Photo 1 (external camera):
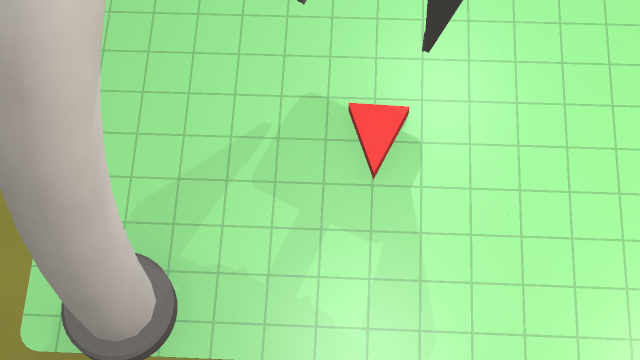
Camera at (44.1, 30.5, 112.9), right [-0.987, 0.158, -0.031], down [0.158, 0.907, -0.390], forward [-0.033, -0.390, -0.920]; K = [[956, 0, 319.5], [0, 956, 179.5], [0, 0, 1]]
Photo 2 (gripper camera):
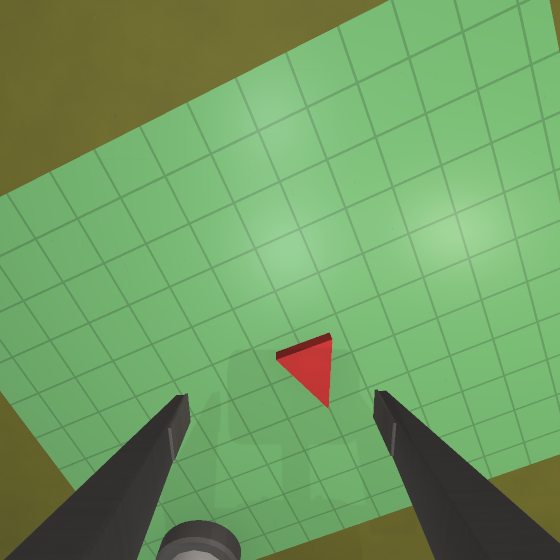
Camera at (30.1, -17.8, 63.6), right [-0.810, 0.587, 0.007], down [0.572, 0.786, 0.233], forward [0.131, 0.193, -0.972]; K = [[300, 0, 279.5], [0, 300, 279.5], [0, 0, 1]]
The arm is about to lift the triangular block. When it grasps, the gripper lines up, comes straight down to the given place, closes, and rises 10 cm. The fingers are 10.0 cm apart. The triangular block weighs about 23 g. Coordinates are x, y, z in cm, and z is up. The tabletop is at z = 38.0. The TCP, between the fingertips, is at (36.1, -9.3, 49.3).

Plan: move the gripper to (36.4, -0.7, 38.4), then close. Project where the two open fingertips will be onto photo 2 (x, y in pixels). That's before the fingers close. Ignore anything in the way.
(277, 398) and (382, 396)

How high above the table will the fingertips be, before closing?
0.4 cm

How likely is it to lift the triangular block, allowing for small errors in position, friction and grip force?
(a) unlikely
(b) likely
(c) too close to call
b
